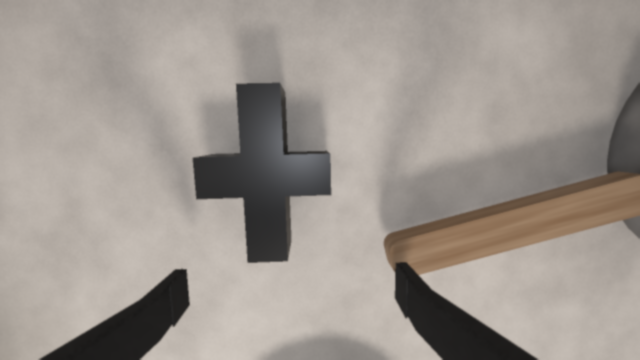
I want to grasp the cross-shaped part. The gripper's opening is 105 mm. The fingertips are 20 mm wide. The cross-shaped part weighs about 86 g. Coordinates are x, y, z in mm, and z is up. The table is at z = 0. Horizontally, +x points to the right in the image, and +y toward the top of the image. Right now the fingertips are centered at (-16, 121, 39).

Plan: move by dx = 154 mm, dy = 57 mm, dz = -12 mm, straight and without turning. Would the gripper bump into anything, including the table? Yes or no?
Yes

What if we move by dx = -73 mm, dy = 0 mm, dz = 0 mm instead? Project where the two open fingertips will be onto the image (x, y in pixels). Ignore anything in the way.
(39, 288) and (252, 282)

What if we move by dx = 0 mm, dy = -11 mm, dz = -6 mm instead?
(194, 301) and (390, 294)

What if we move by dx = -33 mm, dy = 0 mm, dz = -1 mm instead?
(123, 286) and (330, 280)

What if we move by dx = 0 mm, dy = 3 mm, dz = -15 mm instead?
(199, 268) and (387, 263)

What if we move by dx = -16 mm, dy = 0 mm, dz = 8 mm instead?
(146, 296) and (366, 288)
